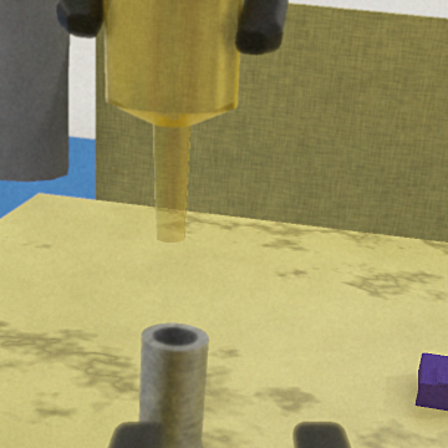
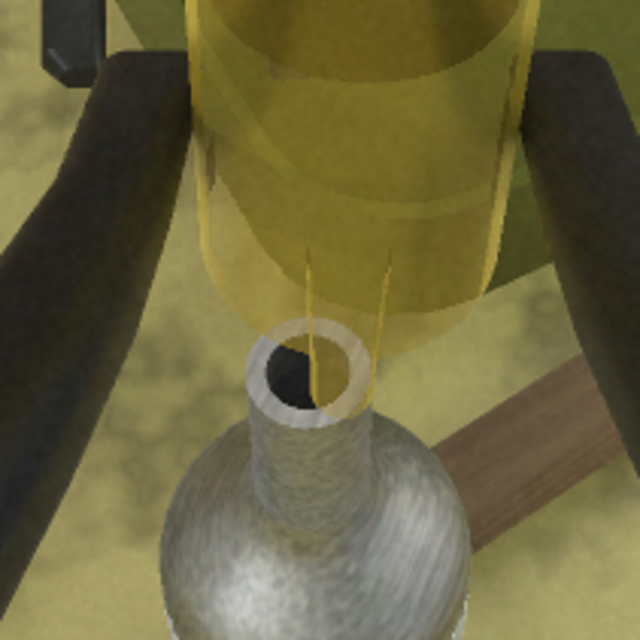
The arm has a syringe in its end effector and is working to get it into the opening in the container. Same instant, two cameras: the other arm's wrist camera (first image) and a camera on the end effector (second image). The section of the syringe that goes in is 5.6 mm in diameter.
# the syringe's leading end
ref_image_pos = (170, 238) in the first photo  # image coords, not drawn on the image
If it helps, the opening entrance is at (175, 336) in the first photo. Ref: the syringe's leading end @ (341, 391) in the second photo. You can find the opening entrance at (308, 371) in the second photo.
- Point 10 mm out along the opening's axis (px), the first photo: (178, 275)
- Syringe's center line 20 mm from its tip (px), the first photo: (172, 105)
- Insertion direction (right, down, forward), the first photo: [-0.08, 0.88, 0.47]
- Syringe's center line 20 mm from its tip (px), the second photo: (349, 233)
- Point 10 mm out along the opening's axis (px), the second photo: (305, 304)
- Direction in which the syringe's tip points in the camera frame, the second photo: [-0.04, 0.68, 0.73]
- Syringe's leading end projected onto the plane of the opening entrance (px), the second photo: (342, 472)
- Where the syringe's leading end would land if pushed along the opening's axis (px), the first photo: (167, 312)
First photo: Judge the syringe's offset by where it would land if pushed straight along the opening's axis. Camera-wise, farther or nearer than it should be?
Farther
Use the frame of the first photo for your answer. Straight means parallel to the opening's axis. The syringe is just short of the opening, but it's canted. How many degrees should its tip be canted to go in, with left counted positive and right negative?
+2°
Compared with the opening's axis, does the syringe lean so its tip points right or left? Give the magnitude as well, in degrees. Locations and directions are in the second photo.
2 degrees left
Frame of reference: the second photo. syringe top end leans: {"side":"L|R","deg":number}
{"side":"R","deg":2}
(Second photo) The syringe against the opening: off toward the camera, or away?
toward the camera
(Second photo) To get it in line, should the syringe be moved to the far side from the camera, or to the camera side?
To the far side from the camera, 9 mm.
